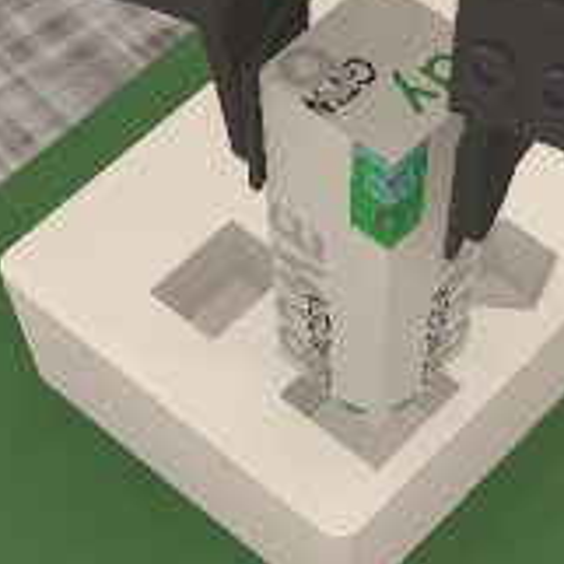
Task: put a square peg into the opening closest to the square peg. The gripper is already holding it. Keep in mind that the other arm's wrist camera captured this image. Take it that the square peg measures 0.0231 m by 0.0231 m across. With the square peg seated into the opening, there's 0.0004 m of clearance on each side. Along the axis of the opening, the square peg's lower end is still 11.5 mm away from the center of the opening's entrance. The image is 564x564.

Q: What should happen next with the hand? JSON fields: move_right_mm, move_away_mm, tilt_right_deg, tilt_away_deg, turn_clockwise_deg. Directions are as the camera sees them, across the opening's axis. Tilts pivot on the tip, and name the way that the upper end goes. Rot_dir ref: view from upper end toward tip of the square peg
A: {"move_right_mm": -0.1, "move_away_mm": 0.1, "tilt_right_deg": 0, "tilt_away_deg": 0, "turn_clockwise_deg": 0}
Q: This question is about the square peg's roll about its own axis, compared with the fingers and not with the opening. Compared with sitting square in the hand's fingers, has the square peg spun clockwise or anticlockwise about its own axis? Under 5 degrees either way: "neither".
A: Clockwise
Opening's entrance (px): [370, 390]
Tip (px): [372, 351]
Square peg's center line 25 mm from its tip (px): [376, 250]
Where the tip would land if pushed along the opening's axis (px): [371, 391]
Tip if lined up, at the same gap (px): [372, 351]
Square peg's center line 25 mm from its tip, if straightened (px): [376, 250]
